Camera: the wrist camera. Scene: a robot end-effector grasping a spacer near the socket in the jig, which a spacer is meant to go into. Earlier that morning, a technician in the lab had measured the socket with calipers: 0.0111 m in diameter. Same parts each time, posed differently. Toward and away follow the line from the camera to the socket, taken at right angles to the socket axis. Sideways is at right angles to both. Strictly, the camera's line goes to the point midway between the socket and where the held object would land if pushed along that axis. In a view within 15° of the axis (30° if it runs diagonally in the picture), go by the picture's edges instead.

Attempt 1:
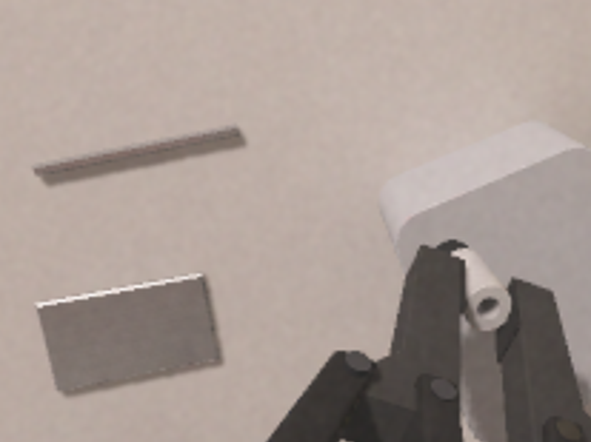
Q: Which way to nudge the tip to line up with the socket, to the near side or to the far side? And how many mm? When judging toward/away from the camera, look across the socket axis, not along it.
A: 1.1 mm to the far side
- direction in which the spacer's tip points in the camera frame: [-0.25, -0.20, 0.95]
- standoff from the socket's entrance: 10.7 mm

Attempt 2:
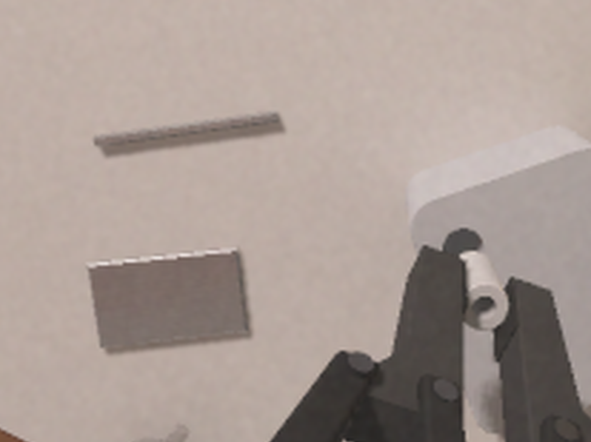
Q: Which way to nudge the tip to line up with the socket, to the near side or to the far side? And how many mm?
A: 0.0 mm
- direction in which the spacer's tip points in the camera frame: [-0.11, -0.15, 0.98]
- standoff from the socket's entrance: 19.5 mm

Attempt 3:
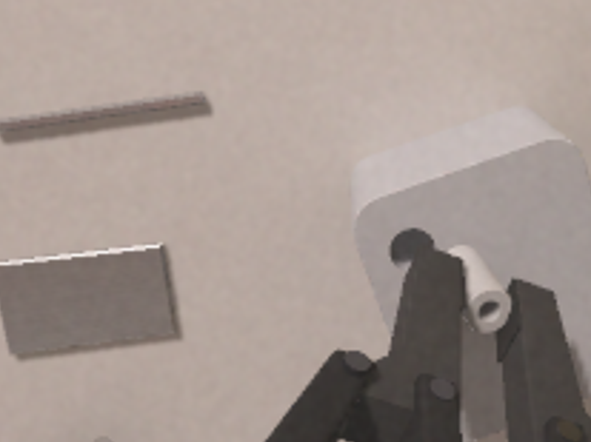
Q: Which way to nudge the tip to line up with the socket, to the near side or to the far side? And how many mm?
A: 7.3 mm to the near side
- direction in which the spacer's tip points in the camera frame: [-0.29, -0.27, 0.92]
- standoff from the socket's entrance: 1.0 mm

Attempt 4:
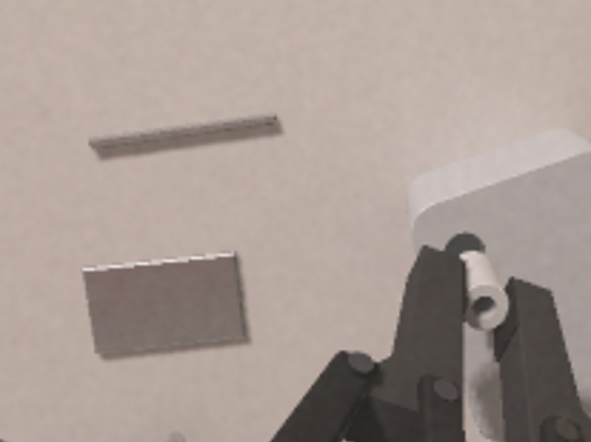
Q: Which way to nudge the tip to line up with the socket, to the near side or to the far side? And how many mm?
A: 0.0 mm
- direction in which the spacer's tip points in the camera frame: [-0.11, -0.15, 0.98]
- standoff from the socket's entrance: 15.3 mm

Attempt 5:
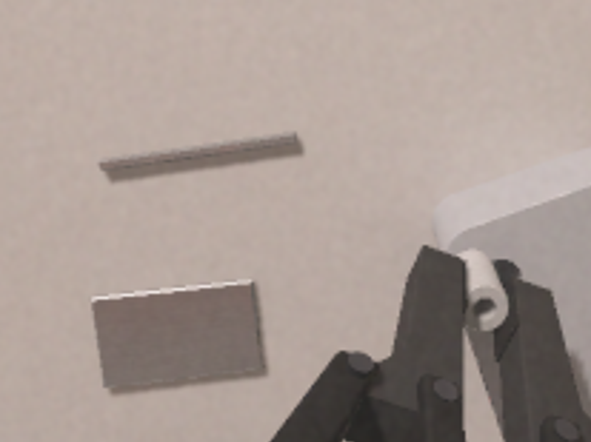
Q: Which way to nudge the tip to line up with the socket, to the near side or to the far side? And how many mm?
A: 6.2 mm to the far side
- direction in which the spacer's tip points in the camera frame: [-0.12, -0.18, 0.98]
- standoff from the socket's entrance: 2.0 mm
